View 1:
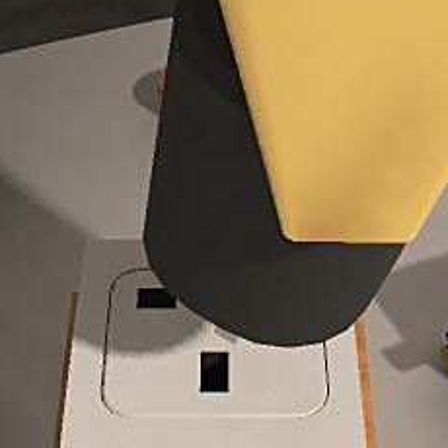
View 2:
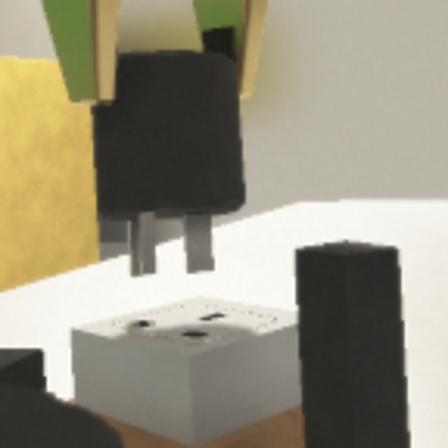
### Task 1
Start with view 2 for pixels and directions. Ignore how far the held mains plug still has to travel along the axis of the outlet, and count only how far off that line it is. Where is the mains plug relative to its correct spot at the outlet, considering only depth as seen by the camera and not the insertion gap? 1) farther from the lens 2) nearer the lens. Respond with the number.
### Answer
1

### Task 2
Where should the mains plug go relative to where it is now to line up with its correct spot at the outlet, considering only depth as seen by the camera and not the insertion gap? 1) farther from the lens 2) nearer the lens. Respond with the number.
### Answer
2

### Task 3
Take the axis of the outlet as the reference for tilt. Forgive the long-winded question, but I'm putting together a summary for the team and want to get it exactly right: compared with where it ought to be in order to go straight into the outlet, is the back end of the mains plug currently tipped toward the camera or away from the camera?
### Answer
Away

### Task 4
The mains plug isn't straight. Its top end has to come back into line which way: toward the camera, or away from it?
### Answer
toward

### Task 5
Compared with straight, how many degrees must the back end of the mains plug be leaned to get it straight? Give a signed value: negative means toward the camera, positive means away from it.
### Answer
-11°

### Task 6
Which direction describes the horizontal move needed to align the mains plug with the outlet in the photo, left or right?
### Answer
Right

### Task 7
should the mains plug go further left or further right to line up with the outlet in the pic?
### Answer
further right

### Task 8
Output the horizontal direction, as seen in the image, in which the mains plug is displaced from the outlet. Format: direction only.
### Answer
left
